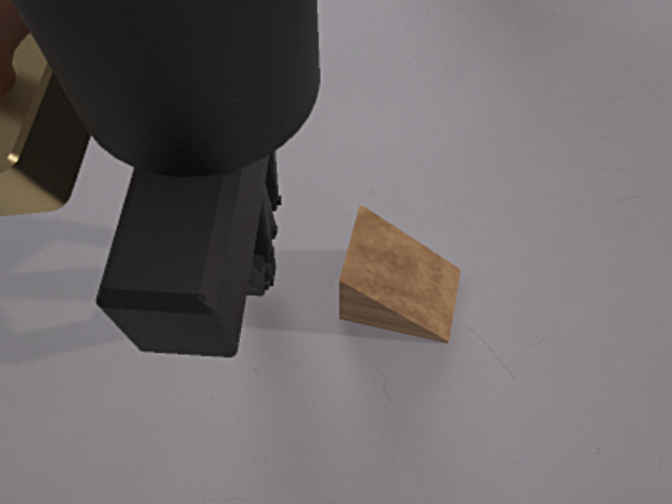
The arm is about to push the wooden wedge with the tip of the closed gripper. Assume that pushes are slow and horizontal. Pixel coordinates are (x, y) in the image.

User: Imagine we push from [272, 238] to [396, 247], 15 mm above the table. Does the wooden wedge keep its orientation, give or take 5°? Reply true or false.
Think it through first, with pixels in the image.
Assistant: In the image, it goes mostly right.
The center of mass is at [387, 278].
The push's line passes above the center of mass.
Pushing right, above the center of mass, turns it clockwise.
Answer: false
